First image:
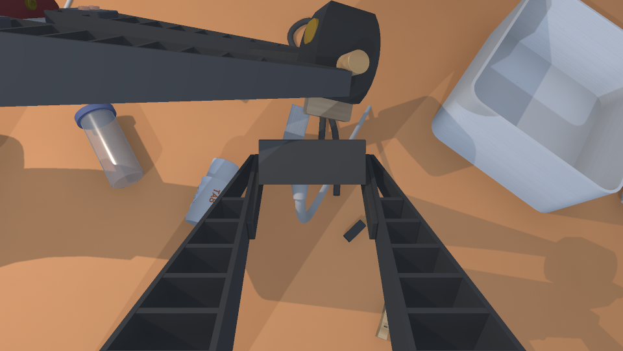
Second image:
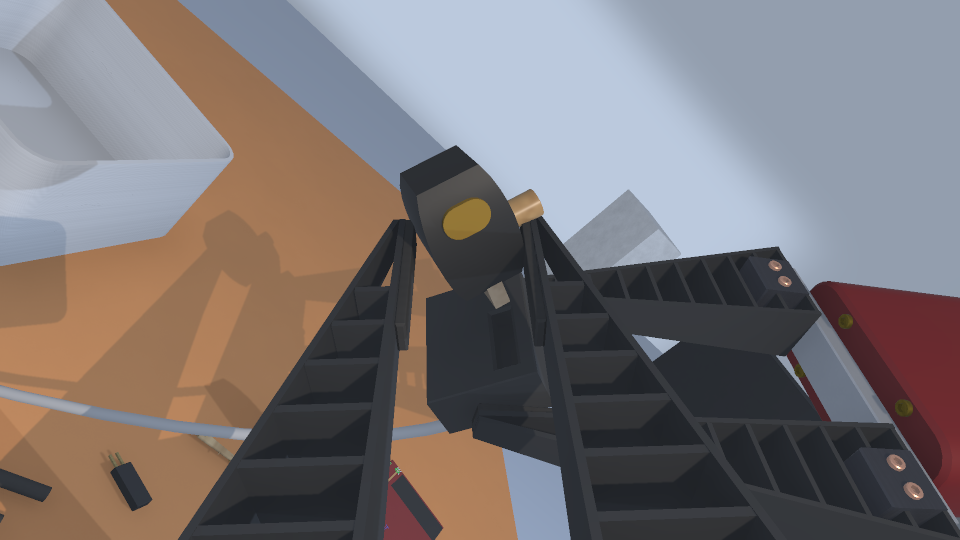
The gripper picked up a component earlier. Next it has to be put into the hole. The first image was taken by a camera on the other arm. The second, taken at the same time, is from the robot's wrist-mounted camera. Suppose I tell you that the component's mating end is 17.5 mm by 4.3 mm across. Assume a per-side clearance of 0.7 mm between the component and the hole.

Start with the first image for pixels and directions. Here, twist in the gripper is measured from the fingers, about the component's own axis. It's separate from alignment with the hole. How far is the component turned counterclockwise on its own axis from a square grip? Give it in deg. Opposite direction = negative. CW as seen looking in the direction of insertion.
19
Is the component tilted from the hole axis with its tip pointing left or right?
left
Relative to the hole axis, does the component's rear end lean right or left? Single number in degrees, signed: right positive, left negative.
10
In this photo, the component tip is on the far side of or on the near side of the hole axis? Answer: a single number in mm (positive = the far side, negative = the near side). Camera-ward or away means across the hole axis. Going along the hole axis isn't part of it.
0
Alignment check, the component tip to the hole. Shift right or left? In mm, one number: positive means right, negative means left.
-10
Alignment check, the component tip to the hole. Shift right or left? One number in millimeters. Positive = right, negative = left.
-10
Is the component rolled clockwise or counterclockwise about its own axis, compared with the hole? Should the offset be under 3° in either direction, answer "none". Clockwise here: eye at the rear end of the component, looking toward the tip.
counterclockwise
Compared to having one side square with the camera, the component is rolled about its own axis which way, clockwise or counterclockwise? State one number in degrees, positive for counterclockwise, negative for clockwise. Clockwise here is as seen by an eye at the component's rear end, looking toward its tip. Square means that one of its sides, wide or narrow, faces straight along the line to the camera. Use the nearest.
21
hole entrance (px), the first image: (299, 139)
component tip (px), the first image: (326, 117)
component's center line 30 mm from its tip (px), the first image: (340, 35)
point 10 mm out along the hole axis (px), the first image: (299, 112)
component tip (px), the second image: (491, 290)
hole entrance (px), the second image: (503, 336)
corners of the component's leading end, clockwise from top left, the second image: (475, 280), (488, 273), (509, 301), (496, 309)
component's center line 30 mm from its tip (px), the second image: (450, 197)
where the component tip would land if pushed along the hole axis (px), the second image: (501, 309)
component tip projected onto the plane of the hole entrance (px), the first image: (326, 139)
